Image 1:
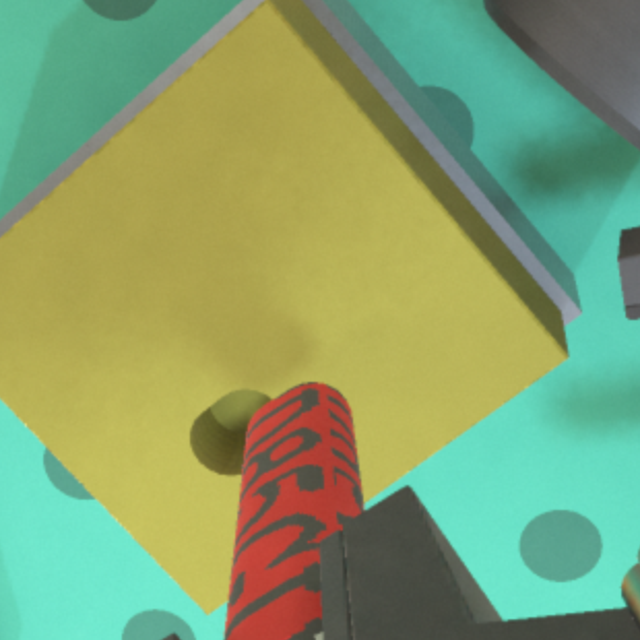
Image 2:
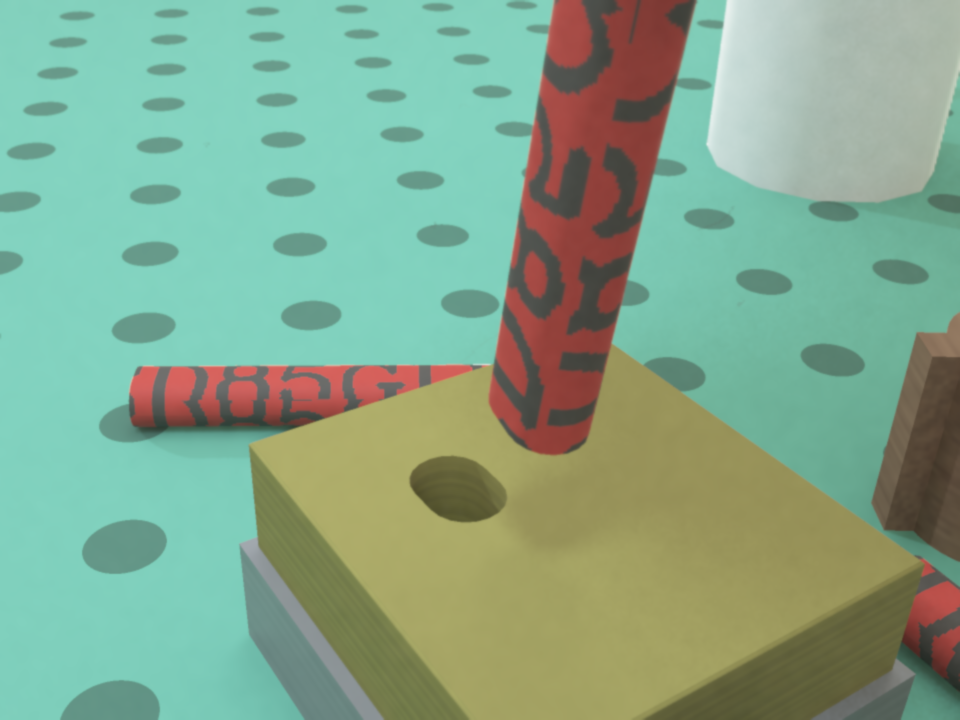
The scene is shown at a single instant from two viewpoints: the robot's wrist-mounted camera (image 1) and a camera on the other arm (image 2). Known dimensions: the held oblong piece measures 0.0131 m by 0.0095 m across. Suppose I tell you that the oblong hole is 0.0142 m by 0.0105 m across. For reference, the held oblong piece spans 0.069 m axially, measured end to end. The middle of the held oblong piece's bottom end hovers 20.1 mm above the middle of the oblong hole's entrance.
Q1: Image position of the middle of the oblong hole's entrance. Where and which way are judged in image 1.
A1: [237, 433]
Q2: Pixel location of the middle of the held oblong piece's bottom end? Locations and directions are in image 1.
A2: [299, 428]
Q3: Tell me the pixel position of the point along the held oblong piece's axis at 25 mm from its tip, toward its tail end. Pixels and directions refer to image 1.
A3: [300, 506]
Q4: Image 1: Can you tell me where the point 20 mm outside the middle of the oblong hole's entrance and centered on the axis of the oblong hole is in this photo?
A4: [210, 500]
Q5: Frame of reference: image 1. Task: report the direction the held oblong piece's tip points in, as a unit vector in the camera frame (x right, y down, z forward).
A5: [0.00, -0.26, 0.97]
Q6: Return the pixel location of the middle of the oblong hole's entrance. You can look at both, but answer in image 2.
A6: [457, 487]
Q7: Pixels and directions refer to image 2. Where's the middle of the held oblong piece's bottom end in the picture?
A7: [538, 413]
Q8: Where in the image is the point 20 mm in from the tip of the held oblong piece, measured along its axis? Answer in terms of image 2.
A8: [569, 264]
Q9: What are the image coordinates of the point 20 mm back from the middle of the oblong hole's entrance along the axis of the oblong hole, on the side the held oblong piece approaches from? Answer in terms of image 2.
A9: [461, 354]
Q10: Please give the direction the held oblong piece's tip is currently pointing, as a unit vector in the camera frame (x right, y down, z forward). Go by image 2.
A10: [-0.12, 0.76, 0.63]
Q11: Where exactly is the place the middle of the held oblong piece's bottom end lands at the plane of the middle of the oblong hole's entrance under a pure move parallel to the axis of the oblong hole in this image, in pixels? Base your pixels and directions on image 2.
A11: [528, 553]
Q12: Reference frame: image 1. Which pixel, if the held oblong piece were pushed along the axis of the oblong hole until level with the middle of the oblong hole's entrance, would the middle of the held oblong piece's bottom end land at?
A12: [318, 366]
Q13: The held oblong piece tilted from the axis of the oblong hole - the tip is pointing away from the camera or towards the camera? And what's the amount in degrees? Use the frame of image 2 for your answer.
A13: 8 degrees away
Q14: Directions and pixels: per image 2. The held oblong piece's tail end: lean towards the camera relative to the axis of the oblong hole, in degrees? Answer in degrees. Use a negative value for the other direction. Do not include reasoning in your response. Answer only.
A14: 8
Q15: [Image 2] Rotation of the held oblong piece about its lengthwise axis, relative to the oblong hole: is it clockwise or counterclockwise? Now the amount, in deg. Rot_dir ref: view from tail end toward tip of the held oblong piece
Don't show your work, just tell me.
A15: 7 degrees clockwise
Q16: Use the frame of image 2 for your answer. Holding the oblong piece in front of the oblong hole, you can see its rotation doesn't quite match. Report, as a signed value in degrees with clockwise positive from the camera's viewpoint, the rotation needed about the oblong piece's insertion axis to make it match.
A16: -7 degrees
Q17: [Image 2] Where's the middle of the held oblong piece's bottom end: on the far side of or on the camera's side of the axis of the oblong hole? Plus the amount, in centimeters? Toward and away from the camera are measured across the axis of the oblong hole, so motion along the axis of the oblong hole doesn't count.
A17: 1.18 cm to the camera's side
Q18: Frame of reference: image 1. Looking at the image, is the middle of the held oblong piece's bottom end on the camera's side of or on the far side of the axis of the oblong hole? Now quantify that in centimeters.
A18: 1.31 cm to the camera's side
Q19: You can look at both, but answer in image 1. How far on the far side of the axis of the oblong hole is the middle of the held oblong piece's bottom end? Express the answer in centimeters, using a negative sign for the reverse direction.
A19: -1.31
